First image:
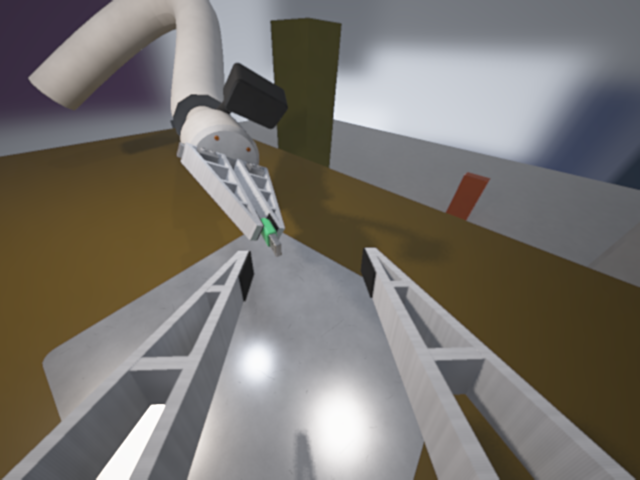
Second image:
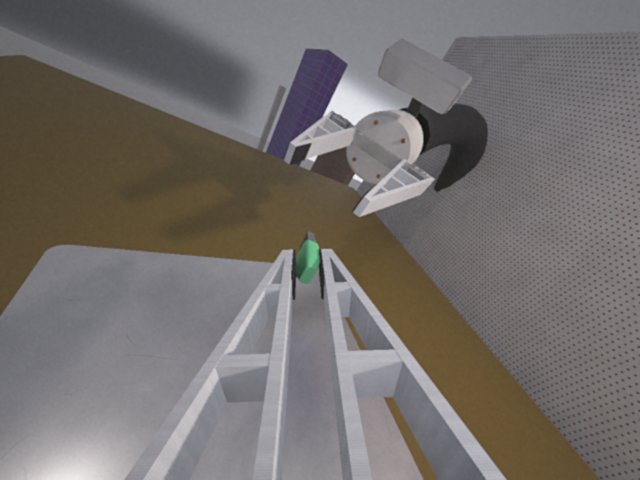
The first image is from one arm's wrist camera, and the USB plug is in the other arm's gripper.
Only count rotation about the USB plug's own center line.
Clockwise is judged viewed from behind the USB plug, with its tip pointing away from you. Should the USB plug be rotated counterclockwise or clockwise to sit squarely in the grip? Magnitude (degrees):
counterclockwise, 27.6 deg
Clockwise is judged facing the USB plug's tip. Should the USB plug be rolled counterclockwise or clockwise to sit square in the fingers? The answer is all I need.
clockwise
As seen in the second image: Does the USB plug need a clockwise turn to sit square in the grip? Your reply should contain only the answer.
no
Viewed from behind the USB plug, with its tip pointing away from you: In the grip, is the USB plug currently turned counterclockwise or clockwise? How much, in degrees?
clockwise, 27.6 deg
